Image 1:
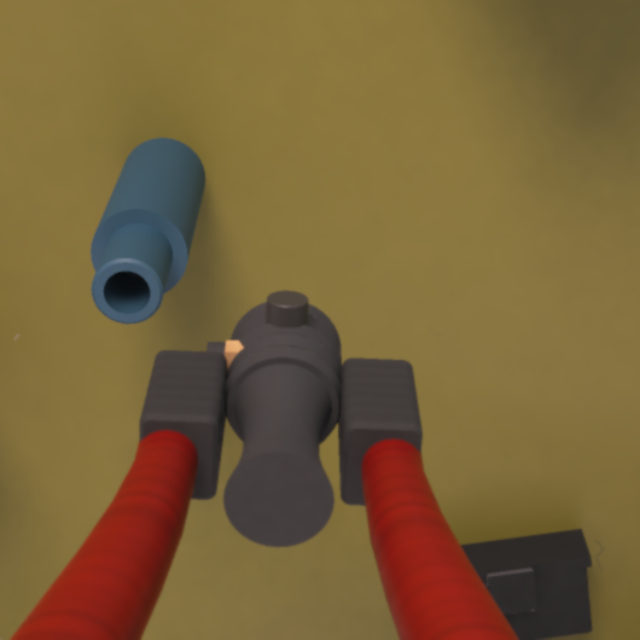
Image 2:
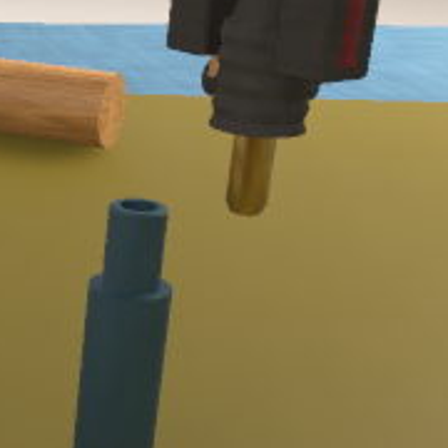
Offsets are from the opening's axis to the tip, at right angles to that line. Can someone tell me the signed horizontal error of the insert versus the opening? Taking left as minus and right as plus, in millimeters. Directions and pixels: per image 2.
+15.1 mm
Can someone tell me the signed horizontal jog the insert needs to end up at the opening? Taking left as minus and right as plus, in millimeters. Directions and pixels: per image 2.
-15.1 mm
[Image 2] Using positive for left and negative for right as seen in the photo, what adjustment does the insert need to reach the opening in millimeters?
+15.1 mm
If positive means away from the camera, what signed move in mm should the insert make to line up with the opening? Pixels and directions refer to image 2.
+13.7 mm
